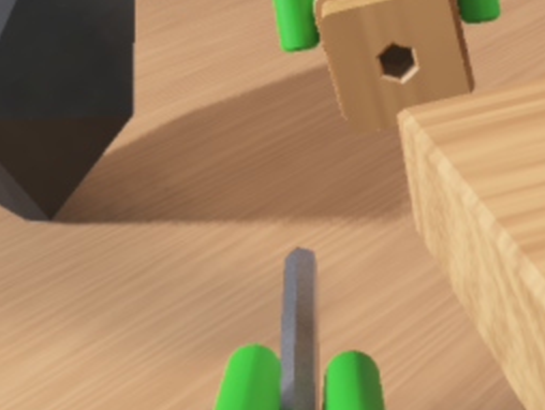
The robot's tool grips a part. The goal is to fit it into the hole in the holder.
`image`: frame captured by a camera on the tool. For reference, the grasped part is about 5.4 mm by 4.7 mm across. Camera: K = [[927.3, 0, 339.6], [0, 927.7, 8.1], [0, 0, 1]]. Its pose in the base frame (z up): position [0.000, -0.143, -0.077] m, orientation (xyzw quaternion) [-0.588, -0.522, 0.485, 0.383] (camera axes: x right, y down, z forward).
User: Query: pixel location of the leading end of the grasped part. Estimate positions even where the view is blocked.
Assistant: [301, 260]
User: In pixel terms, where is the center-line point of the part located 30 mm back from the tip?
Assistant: [299, 390]
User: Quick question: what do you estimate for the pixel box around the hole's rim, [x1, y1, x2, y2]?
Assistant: [379, 45, 415, 79]
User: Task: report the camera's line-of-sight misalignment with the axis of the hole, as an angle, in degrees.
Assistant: 20 deg
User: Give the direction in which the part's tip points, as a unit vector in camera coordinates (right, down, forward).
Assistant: [-0.03, -0.28, 0.96]
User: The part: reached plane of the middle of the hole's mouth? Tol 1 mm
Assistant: no
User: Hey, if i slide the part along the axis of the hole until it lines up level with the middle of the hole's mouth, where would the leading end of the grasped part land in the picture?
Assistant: [304, 223]
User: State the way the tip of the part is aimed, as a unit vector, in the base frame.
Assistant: [-1.00, -0.04, 0.05]
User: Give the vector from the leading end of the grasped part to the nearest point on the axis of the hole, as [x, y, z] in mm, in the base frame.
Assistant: [1.3, 19.8, 25.7]
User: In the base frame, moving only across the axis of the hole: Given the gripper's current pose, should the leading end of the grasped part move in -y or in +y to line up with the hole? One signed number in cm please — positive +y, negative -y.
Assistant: 1.98
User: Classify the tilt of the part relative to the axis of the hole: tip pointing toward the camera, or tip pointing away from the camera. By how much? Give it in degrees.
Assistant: away, 1 deg
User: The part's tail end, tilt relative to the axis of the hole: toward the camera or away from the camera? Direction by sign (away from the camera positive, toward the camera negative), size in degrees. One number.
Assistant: -1
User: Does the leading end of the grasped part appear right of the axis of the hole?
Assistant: no
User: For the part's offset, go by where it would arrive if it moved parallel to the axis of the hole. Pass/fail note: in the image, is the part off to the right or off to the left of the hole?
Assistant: Off to the left
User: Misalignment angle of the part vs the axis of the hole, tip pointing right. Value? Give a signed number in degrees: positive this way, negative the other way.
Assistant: -2
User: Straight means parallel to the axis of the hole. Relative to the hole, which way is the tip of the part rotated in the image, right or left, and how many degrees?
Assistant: Left, 2 degrees
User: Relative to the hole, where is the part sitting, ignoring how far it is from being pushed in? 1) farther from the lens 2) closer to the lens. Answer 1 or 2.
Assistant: 1
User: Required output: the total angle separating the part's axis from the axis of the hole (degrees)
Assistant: 2 deg
